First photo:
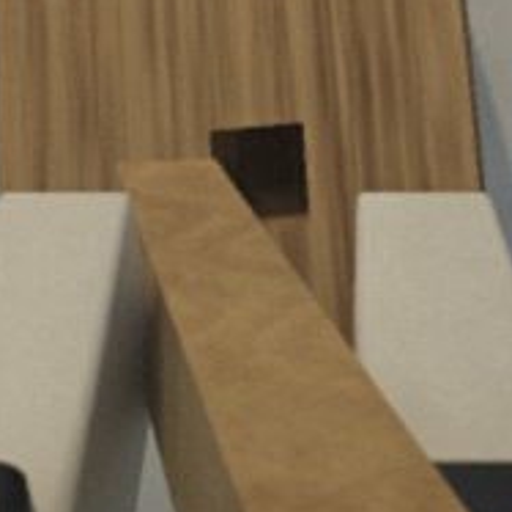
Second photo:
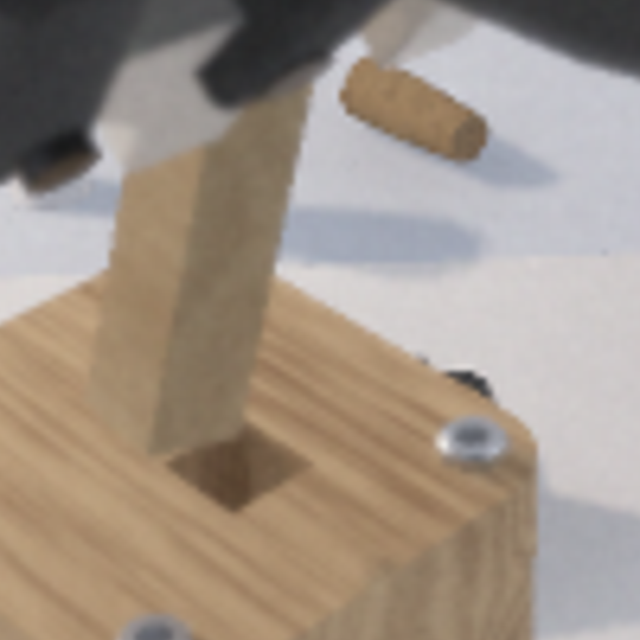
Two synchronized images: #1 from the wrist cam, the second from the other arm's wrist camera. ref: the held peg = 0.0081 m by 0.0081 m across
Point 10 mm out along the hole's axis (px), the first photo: (248, 196)
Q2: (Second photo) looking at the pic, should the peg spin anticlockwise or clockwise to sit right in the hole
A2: anticlockwise
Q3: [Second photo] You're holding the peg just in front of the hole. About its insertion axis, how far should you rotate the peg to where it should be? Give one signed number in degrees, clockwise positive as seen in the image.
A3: -5.3°
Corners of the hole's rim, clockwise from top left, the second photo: (161, 464), (243, 417), (315, 464), (231, 514)
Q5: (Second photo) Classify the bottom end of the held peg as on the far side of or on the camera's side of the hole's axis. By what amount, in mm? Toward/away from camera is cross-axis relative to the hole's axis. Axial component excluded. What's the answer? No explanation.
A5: Camera's side, 5 mm
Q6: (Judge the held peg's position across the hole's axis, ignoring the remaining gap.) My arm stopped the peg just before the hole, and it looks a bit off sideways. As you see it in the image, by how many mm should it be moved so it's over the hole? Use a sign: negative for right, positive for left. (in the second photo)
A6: -5 mm
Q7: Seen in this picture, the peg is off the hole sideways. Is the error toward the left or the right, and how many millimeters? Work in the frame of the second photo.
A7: Toward the left, 5 mm
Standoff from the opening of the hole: 9 mm
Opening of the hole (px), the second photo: (238, 464)
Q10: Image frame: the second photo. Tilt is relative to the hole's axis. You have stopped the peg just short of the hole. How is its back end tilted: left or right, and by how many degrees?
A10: Right, 14.6°
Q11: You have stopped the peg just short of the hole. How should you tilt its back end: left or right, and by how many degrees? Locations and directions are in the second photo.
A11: Left, 14.6°
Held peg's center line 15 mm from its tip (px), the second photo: (197, 233)
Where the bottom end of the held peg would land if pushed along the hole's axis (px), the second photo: (173, 512)
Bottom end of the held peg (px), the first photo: (163, 213)
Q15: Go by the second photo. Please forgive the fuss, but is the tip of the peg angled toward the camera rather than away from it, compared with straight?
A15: Yes
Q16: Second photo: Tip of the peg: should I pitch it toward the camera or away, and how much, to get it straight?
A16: Away, 5.4°
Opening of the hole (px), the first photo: (259, 176)
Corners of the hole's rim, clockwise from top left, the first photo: (209, 130), (303, 121), (310, 222), (215, 232)
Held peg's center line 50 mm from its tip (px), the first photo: (279, 468)
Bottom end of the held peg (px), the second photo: (162, 418)
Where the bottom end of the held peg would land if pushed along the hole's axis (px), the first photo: (179, 194)
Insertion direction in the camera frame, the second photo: [0.04, 0.83, 0.55]
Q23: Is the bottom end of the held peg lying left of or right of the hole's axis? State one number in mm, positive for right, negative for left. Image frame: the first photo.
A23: -7
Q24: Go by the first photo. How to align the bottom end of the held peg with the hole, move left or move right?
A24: Right
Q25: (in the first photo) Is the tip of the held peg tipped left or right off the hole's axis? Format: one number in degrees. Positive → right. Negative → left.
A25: -15.3
